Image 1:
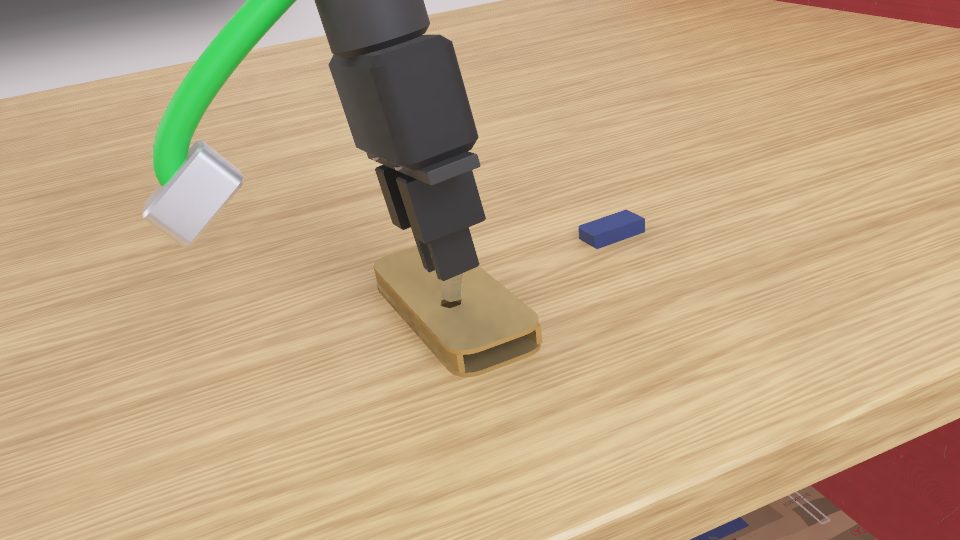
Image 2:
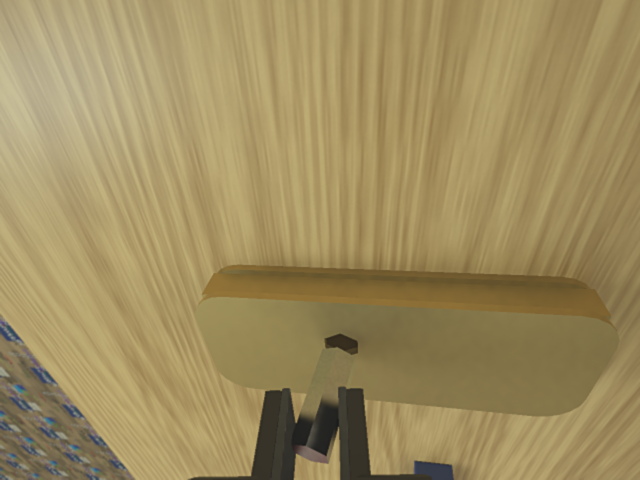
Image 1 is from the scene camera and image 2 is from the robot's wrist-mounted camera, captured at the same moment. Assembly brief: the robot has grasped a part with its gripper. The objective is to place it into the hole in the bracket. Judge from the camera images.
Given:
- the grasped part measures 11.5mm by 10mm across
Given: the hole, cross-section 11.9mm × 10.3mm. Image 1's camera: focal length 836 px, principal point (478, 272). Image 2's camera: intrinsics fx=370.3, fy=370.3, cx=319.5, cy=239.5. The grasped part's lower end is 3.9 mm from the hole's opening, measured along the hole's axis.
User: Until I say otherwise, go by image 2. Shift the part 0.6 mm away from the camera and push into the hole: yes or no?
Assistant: No. That move goes the wrong way. Swing the part's rear end 9 degrees right and 8 degrees towards the camera, pivoting on its tip. Shift the part 0.6 mm towards the camera. Then slide it straight in.

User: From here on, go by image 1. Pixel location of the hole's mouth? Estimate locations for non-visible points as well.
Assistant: (450, 302)

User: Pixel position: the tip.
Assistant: (451, 295)

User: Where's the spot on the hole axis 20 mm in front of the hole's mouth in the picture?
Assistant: (445, 267)

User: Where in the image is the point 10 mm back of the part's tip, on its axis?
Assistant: (452, 278)

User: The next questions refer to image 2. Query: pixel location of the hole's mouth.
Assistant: (341, 345)

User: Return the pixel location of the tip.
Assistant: (339, 357)

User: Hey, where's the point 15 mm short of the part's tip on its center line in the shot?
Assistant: (324, 405)

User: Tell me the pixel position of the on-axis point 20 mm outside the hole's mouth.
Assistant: (333, 407)

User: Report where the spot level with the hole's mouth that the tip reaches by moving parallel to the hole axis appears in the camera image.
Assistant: (340, 347)

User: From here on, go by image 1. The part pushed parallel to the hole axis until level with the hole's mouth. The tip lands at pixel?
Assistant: (452, 302)
